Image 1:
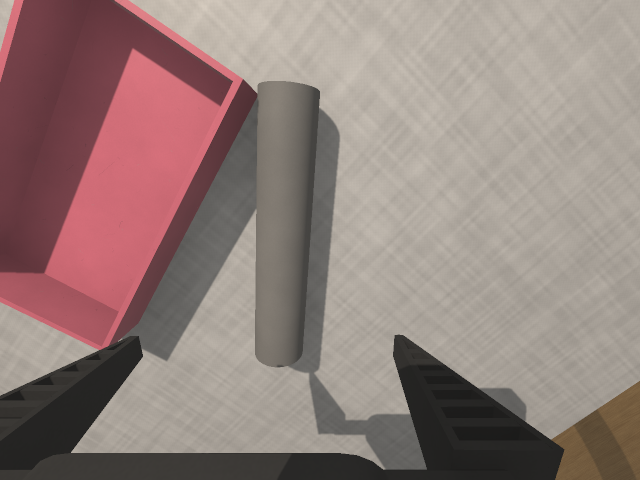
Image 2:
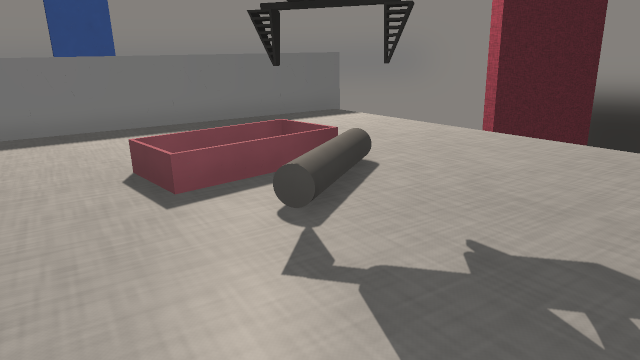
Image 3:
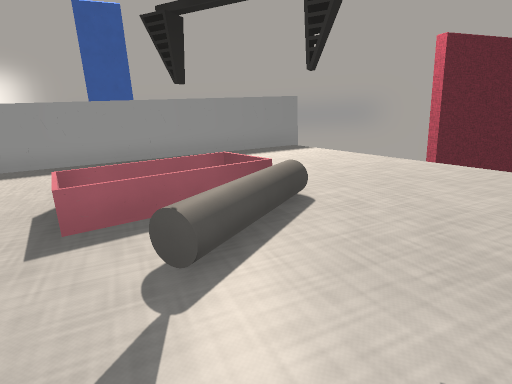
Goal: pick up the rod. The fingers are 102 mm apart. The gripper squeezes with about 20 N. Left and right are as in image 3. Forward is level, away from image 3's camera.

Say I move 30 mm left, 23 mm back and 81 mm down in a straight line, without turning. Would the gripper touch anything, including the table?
No
